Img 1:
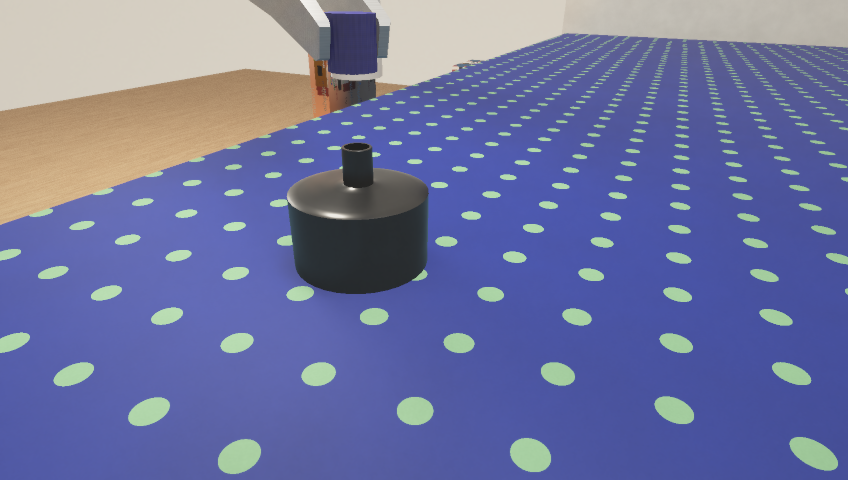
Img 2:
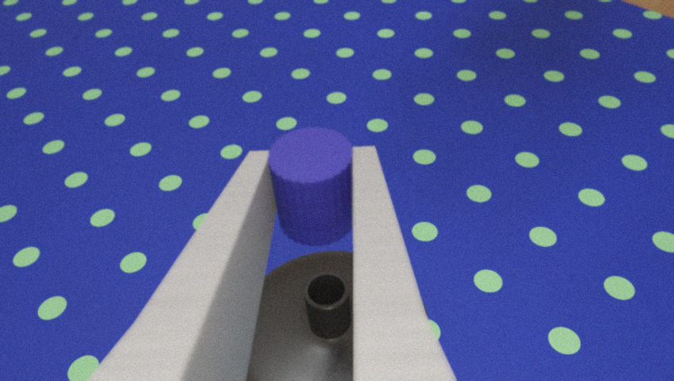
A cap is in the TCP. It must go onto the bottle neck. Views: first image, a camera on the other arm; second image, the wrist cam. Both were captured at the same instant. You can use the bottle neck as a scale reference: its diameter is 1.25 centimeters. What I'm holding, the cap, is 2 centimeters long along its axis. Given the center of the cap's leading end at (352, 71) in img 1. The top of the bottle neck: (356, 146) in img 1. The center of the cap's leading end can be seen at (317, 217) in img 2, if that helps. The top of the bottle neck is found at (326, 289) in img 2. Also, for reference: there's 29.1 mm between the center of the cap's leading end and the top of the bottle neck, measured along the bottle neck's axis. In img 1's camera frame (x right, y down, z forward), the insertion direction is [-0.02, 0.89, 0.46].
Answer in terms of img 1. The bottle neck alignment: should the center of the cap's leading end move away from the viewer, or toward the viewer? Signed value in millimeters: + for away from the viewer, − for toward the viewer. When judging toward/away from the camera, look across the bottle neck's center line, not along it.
0
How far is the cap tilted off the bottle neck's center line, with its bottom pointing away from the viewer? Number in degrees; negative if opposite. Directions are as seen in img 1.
0
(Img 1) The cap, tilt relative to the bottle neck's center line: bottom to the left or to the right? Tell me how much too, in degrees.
0°
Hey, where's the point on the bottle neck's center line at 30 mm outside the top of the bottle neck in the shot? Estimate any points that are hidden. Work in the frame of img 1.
(352, 68)
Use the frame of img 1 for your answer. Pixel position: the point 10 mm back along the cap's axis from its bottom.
(351, 42)
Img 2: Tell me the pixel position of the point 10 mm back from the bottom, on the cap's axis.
(314, 186)
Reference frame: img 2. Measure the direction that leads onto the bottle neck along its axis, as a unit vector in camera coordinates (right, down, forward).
[0.06, 0.71, 0.70]
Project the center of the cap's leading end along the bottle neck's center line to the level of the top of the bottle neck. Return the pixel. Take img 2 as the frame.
(326, 289)
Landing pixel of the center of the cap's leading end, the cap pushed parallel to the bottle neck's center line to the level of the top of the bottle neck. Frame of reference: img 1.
(356, 146)
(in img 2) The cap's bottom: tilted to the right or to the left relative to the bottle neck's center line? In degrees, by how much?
0°
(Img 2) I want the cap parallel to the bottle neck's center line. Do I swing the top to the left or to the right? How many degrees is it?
0°
